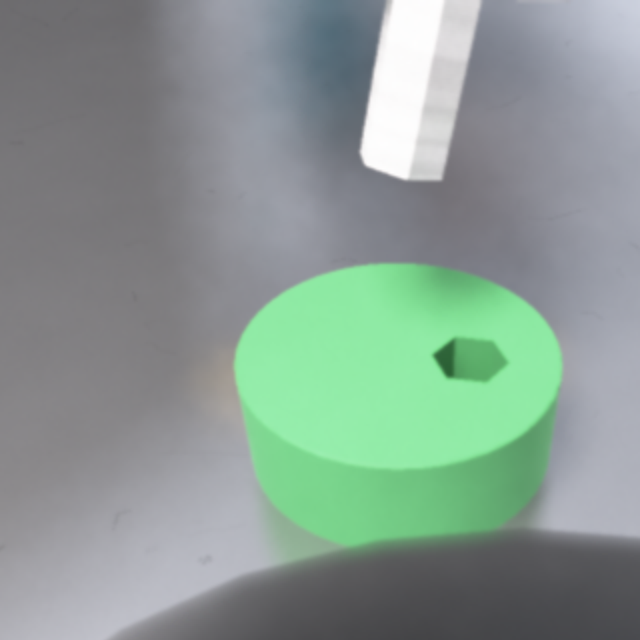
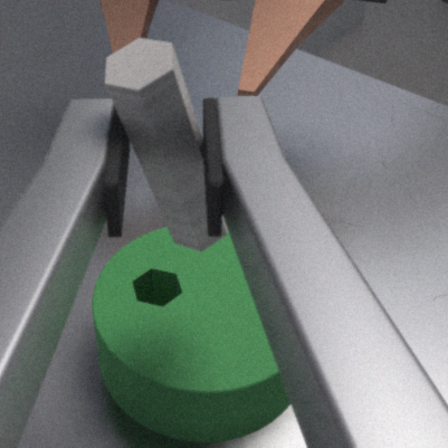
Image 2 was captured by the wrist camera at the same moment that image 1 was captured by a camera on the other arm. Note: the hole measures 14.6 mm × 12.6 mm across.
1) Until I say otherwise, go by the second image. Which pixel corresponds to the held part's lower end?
(200, 226)
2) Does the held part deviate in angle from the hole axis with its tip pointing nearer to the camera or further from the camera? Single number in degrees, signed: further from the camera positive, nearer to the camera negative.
+11
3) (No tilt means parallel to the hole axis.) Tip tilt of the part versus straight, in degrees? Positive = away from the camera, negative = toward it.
+11°
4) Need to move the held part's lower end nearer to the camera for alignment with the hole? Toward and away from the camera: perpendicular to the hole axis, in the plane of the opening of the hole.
no
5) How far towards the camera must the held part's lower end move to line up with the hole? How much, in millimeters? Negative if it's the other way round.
-10.8
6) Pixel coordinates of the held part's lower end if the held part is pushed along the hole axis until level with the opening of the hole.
(198, 317)
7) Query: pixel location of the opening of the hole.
(157, 287)
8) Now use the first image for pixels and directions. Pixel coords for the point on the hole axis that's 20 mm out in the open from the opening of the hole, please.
(475, 264)
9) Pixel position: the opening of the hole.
(470, 359)
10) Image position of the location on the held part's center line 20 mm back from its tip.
(426, 33)
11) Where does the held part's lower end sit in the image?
(401, 166)
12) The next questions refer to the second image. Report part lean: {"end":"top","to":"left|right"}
{"end":"top","to":"left"}
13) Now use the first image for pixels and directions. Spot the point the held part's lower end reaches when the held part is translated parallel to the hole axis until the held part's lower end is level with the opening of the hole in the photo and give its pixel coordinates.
(403, 327)
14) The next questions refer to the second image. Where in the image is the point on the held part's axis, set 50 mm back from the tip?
(139, 65)
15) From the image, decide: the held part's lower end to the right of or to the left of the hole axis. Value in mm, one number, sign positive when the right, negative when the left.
+10.9
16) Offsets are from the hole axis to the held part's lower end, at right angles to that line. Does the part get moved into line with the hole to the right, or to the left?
left
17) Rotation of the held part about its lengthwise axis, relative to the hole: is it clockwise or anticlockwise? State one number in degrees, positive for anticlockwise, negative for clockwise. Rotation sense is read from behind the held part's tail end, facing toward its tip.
-14
